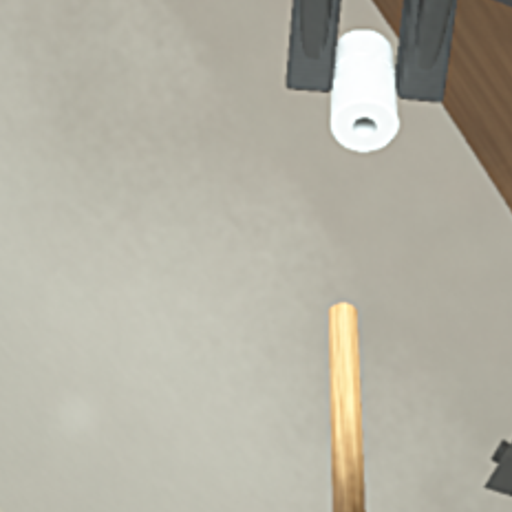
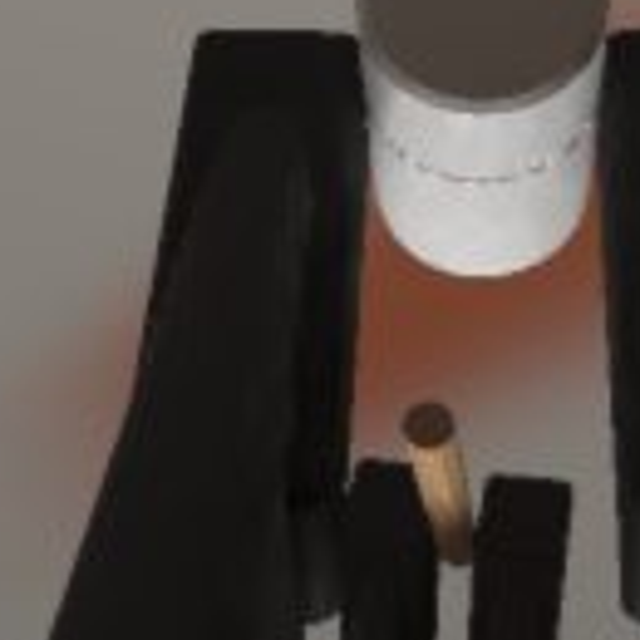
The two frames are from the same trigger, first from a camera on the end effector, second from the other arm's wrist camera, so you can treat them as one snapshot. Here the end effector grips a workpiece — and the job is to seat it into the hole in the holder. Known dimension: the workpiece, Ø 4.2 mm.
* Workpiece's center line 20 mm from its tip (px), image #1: [346, 432]
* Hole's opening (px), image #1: [364, 126]

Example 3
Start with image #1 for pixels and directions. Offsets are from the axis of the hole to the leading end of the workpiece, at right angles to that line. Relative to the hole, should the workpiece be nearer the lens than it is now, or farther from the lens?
Farther

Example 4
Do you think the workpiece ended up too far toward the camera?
Yes
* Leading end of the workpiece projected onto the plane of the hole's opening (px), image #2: [411, 219]

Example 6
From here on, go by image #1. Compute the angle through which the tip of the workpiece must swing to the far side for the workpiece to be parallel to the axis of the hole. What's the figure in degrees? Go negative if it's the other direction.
1
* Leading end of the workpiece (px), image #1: [342, 312]
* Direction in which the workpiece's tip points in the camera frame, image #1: [0.00, -0.74, 0.68]
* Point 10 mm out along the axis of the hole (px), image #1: [365, 162]

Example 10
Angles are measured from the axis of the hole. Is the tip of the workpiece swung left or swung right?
It's swung left.
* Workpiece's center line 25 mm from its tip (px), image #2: [444, 490]
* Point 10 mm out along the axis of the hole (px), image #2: [482, 241]
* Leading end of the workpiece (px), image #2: [428, 425]
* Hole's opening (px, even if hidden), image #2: [482, 182]
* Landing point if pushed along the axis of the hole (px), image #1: [343, 114]
